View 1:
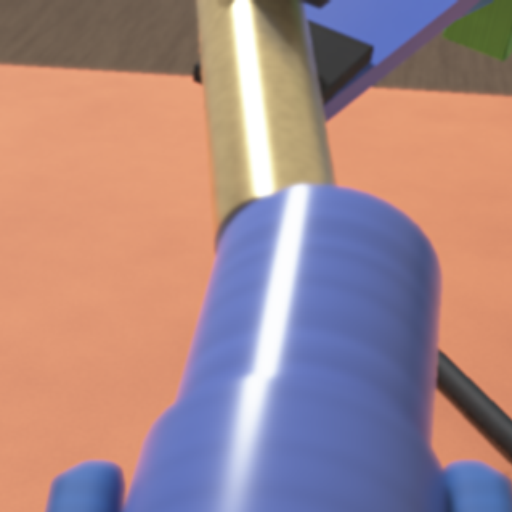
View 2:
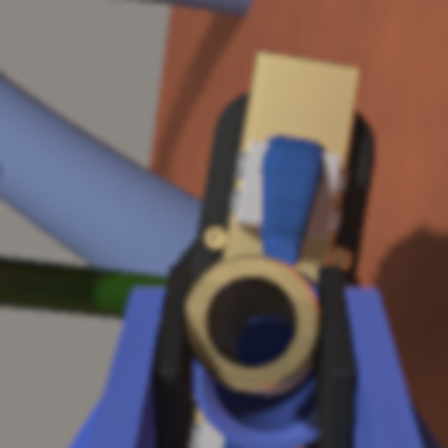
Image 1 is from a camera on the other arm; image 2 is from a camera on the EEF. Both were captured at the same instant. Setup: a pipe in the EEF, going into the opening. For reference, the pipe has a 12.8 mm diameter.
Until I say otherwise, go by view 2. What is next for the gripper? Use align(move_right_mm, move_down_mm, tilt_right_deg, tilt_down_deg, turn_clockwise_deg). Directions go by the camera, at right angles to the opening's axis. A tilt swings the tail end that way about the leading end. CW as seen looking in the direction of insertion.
align(0.1, 5.1, 1, 13, 0)
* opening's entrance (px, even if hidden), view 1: (328, 279)
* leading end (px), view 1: (280, 243)
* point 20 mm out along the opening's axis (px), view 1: (348, 159)
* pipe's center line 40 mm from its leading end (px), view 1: (252, 19)
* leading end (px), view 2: (268, 347)
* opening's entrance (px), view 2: (268, 378)
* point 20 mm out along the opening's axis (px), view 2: (268, 411)
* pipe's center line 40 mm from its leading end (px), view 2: (255, 327)
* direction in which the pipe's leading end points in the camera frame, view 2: [0.04, 0.15, 0.99]
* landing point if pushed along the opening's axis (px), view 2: (268, 342)
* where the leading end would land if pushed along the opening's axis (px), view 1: (275, 268)
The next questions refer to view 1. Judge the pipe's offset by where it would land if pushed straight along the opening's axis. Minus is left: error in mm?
-5.1 mm
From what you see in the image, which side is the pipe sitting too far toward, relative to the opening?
The left
